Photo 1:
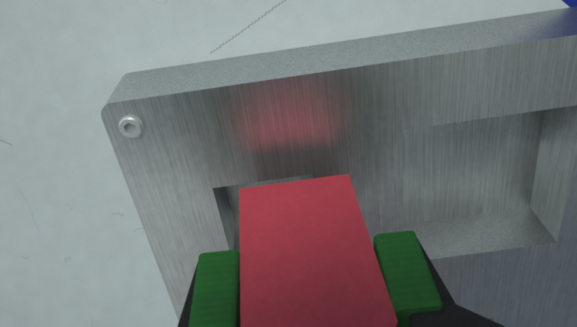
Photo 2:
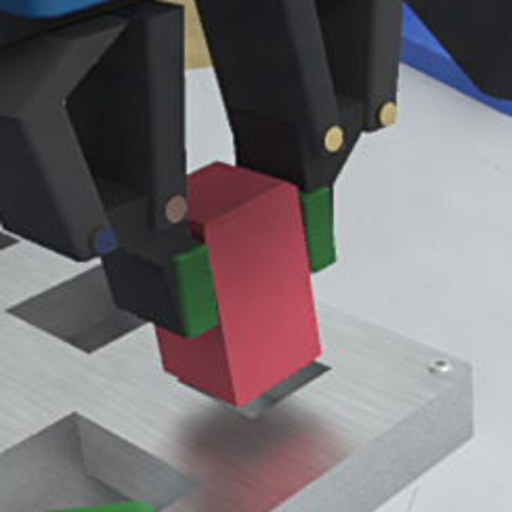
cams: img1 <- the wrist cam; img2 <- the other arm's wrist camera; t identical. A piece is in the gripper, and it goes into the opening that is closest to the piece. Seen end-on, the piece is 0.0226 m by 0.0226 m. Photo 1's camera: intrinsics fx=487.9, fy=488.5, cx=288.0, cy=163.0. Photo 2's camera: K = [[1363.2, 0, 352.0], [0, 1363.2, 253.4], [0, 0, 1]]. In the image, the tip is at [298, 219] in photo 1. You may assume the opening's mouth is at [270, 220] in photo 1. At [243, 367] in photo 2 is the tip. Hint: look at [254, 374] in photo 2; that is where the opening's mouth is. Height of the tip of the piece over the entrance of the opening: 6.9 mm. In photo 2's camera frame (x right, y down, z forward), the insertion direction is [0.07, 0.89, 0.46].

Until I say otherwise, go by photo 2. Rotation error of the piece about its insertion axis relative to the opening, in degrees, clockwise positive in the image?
+1.7
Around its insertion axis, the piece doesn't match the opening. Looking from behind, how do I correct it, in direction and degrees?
Counter-clockwise by 1.7°
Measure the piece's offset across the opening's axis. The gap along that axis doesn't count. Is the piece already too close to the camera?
Yes
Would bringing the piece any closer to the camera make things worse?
Yes
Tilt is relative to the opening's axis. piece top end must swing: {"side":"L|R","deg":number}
{"side":"R","deg":2.9}
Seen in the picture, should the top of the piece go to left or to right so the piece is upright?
right
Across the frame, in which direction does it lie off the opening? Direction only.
left
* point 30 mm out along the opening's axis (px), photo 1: [273, 322]
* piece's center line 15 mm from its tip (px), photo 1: [306, 269]
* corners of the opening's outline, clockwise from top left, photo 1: [212, 188], [313, 174], [323, 250], [232, 262]
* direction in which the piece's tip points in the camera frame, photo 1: [-0.09, -0.56, 0.83]
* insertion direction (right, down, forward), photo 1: [-0.05, -0.53, 0.85]
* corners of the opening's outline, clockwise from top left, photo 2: [176, 380], [256, 334], [332, 368], [252, 418]
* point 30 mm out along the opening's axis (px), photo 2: [239, 245]
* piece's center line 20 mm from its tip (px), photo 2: [227, 280]
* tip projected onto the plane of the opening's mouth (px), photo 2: [247, 396]
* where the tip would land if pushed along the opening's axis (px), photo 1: [296, 200]
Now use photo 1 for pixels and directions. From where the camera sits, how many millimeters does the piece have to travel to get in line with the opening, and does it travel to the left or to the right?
6.3 mm, to the left
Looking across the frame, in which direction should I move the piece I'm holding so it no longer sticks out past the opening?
To the left.
